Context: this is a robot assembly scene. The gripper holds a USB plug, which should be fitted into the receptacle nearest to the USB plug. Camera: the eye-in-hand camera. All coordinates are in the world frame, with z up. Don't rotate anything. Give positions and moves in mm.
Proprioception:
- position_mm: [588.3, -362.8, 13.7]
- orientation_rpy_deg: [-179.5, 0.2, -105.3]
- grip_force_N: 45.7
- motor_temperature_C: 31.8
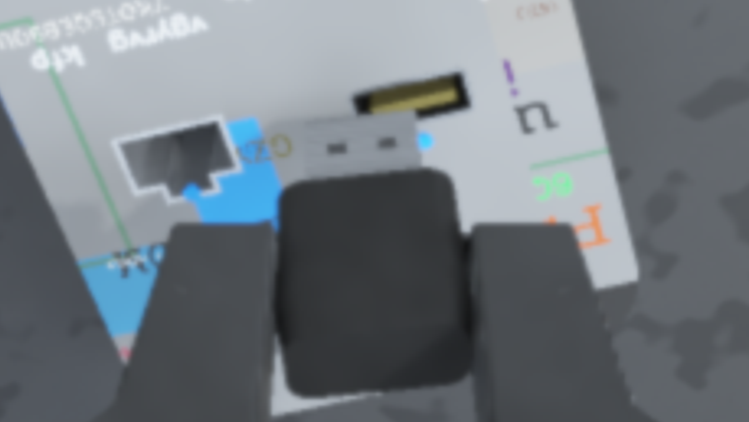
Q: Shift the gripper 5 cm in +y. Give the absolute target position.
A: [588.3, -312.8, 13.7]
